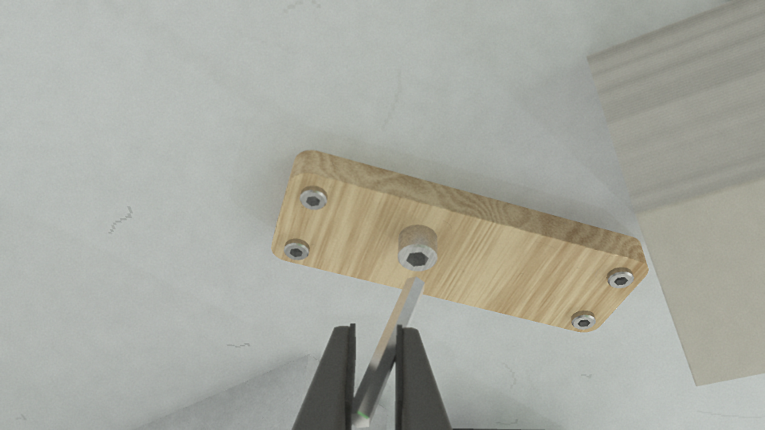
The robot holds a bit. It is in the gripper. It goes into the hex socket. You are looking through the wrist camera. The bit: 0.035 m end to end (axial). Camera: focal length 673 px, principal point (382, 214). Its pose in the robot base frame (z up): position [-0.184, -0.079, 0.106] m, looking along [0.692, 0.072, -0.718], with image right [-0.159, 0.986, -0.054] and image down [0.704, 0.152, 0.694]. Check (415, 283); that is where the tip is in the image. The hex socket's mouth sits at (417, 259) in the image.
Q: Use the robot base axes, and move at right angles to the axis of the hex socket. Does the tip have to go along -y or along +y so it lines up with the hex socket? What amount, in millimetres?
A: 0.2 mm +y

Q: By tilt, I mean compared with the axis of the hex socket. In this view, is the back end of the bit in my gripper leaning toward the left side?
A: Yes

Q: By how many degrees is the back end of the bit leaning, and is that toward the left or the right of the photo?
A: 14°, toward the left.

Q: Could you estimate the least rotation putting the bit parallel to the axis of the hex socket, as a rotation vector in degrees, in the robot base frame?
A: [-16, 7, 0]

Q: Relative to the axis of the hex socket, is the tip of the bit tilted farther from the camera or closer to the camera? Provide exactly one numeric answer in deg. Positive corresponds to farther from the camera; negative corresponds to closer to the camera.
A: +10

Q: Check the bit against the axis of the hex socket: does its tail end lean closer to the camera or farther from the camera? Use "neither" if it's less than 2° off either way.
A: Closer

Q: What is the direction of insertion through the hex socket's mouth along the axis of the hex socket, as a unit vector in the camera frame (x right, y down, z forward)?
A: [0.05, -0.69, 0.72]

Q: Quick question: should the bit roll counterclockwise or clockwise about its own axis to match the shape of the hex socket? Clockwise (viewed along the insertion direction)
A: Clockwise

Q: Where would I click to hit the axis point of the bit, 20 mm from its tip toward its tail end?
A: (385, 354)

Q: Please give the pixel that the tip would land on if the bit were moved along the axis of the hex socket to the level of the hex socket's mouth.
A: (416, 259)

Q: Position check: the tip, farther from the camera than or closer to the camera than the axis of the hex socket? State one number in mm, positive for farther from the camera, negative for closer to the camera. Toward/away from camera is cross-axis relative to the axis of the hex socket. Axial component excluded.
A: 0.0

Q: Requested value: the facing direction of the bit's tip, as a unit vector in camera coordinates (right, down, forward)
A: [0.30, -0.54, 0.79]

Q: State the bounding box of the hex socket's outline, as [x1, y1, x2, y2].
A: [406, 252, 428, 266]

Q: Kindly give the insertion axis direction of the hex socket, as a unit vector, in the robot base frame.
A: [0.00, 0.00, -1.00]

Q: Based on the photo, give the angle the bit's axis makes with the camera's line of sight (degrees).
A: 42

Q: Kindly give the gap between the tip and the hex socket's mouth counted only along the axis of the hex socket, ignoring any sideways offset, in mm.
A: 6.5
